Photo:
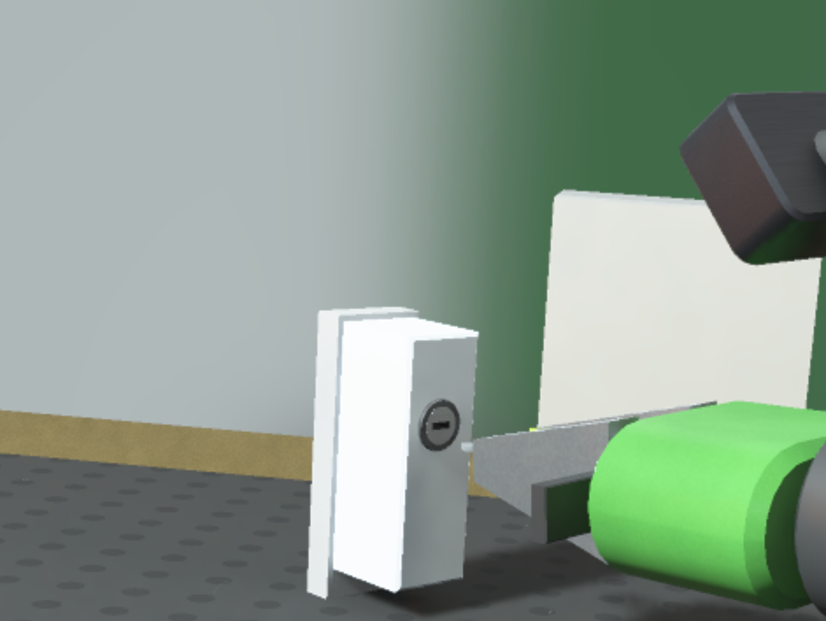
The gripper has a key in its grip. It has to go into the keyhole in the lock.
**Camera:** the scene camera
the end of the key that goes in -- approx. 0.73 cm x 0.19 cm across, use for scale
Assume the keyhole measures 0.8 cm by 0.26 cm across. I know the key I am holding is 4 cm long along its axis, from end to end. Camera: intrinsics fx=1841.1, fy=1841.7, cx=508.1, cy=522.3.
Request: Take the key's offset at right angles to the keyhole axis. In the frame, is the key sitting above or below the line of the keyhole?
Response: Below
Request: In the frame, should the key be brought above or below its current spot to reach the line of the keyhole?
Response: Above
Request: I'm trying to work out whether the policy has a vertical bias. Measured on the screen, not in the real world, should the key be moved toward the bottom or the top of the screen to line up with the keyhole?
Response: Top
